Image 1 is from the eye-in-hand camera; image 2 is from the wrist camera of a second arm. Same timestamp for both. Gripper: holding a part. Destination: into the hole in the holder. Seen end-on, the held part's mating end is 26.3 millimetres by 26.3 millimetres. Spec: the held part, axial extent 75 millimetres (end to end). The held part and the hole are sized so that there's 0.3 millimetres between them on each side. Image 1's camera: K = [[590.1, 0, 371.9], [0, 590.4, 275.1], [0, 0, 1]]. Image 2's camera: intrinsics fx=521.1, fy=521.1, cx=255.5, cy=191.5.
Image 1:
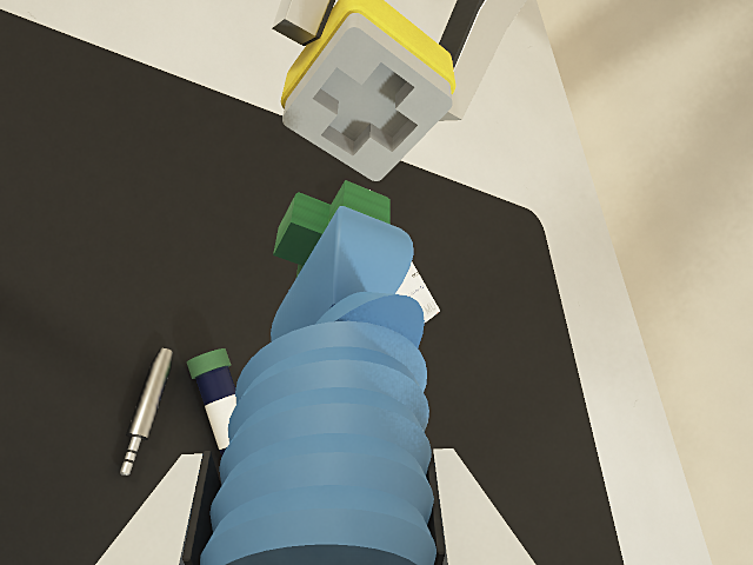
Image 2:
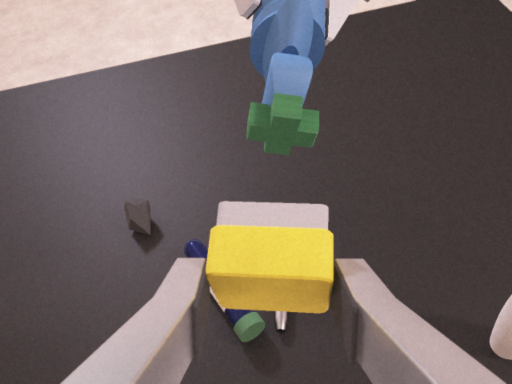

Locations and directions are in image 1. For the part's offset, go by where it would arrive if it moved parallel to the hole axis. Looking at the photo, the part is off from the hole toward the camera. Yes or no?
No

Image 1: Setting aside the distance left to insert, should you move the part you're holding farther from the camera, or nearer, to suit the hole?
Nearer

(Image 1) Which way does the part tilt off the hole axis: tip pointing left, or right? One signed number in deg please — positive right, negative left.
0

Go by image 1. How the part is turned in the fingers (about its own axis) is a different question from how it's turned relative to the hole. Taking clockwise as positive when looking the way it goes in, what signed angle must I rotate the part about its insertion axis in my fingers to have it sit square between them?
-26°

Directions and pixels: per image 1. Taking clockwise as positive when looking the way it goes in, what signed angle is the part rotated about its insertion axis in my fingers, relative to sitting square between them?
26°

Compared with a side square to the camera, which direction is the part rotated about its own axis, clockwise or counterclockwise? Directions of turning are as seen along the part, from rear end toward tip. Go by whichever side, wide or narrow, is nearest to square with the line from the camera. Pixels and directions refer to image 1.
clockwise

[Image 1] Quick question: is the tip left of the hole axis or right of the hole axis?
left

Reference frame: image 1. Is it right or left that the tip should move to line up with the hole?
right

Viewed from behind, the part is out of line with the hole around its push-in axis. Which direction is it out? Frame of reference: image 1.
Counterclockwise
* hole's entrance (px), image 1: (366, 112)
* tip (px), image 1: (342, 227)
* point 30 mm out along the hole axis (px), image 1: (362, 181)
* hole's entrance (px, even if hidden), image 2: (275, 225)
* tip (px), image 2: (281, 136)
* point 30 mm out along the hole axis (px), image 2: (279, 148)
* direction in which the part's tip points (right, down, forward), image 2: [-0.07, 0.89, -0.46]
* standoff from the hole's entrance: 40 mm
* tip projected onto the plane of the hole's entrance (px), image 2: (276, 233)
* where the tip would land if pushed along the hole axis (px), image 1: (350, 130)
